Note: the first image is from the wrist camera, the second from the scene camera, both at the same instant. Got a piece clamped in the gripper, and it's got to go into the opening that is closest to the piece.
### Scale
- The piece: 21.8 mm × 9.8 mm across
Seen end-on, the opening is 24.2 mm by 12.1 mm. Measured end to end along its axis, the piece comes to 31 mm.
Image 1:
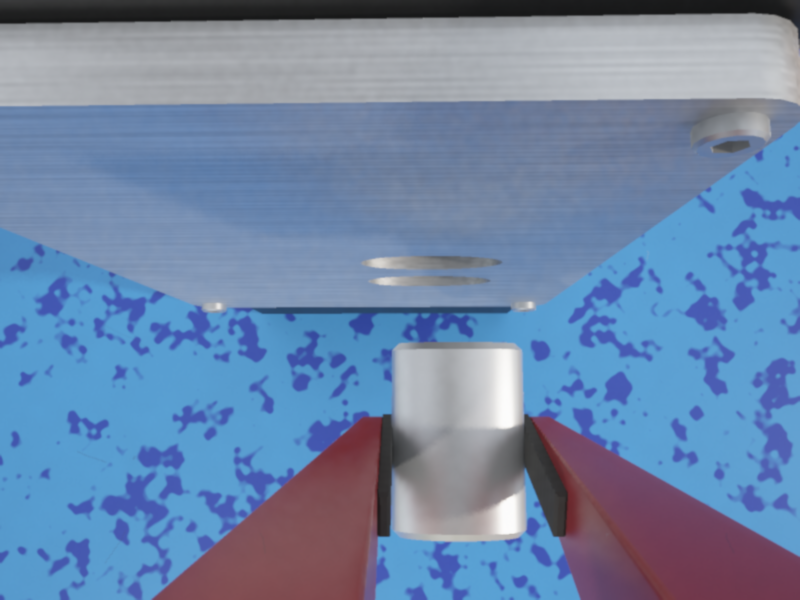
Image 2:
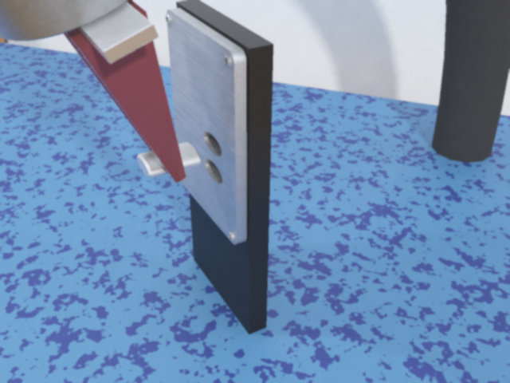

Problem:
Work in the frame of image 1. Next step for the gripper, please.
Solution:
Move the piece 4 mm left. Then slide it straight in.
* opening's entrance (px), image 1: (431, 263)
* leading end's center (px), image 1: (456, 343)
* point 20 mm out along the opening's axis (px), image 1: (432, 381)
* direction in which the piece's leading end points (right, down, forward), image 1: [0.00, -0.99, 0.14]
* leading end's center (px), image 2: (194, 152)
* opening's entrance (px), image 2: (212, 143)
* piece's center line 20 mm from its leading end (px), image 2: (161, 161)
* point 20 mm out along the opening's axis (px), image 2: (181, 152)
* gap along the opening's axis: 14 mm
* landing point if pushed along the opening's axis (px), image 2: (215, 147)
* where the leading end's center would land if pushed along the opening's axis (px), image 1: (456, 263)
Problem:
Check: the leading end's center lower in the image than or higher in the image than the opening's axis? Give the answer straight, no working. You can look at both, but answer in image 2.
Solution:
lower
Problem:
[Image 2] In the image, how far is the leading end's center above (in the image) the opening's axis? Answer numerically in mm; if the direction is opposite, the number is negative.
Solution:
-2
